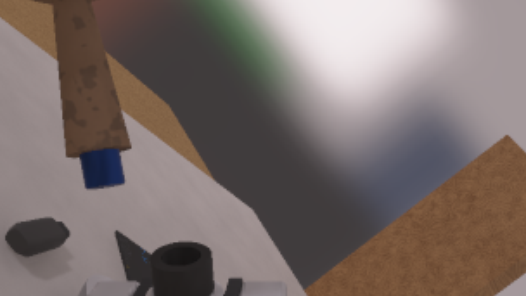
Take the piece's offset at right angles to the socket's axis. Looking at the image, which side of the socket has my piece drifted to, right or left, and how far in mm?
Left, 10.1 mm

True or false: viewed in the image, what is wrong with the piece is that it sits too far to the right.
False

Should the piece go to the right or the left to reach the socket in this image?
The right

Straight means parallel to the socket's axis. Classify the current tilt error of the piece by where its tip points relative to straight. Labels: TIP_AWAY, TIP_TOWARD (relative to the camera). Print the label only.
TIP_TOWARD

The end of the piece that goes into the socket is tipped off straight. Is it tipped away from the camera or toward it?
toward

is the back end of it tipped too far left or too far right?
left

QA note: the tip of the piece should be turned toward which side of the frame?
Left
